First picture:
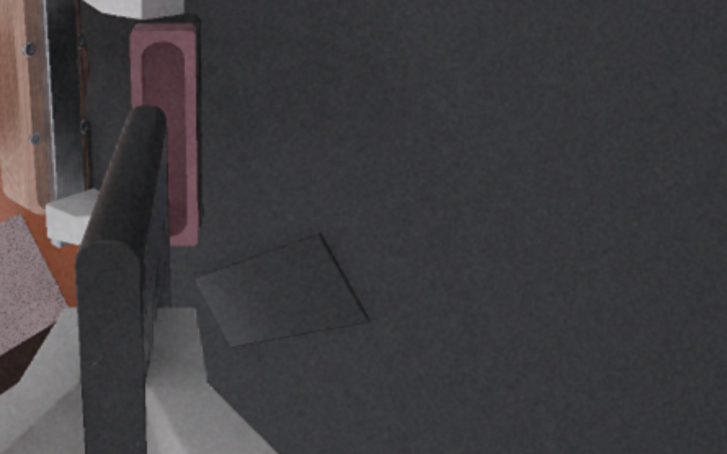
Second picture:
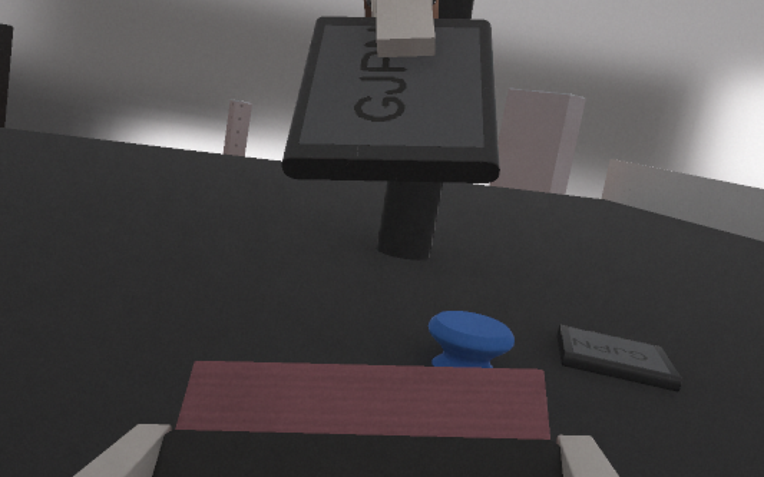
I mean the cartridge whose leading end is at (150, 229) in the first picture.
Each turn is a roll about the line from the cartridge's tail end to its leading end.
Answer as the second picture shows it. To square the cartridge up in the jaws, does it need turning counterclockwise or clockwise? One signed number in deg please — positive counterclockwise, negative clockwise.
0
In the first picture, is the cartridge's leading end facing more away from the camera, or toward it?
Away
